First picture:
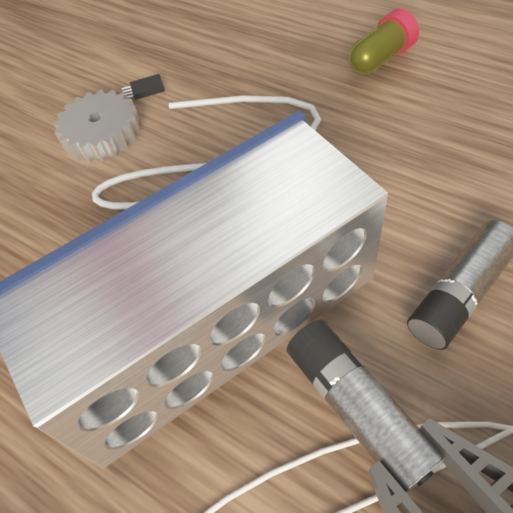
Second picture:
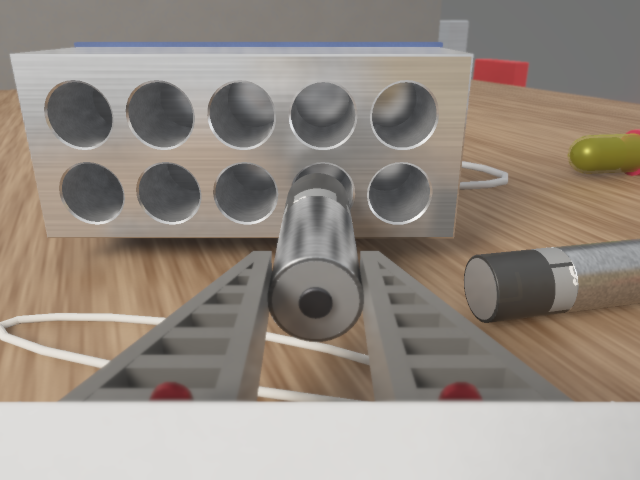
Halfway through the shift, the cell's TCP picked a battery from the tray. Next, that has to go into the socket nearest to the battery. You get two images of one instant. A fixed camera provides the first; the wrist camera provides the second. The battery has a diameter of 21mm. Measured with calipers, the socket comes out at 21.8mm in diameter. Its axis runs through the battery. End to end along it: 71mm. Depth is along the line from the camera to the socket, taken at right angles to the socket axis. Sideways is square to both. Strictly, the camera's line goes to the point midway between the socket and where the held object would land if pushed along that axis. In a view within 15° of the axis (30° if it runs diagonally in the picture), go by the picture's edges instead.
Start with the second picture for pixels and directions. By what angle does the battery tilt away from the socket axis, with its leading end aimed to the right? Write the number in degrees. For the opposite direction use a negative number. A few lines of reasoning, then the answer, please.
Leading end at (317, 202)
50 mm back along its center line: (316, 263)
If it were straight, that would be at (317, 265)
The difference has a component of 1.2 px to the left
At about 3.98 px/mm, that's 1.2 / 3.98 = 0.3 mm
Its rear end leans asin(0.3 / 50) = 0° that way
Answer: 0

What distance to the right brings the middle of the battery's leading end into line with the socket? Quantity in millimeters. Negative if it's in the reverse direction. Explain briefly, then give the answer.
Leading end at (317, 202), socket at (322, 194)
Gap along the axis ≈ 10.1 mm
Pushed straight in, it lands at (317, 194)
Its miss has a component of 5.2 px to the left
Scale that way ≈ 2.81 px/mm
Offset = 5.2 / 2.81 = 1.9 mm
Answer: 1.9
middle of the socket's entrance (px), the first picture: (294, 317)
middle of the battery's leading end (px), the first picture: (305, 336)
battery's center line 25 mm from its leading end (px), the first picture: (343, 381)
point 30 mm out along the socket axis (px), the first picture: (338, 369)
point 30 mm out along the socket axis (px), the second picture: (323, 223)
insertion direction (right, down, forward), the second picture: [0.00, -0.38, 0.93]
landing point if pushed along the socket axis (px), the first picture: (291, 319)
